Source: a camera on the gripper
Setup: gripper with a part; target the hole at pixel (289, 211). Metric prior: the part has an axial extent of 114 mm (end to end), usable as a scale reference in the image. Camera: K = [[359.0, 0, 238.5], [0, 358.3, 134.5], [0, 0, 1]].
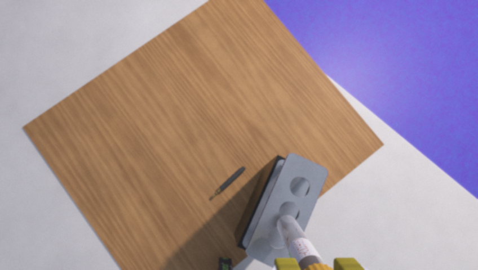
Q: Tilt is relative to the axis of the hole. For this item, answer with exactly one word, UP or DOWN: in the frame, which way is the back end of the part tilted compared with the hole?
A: DOWN
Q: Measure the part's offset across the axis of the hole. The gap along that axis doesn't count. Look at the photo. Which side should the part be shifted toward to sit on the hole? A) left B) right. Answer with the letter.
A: B
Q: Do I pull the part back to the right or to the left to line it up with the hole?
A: right
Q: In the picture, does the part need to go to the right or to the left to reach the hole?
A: It needs to go to the right.
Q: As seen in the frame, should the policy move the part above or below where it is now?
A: Above
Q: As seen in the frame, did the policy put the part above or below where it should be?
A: Below
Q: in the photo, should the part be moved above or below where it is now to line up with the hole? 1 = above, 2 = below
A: 1
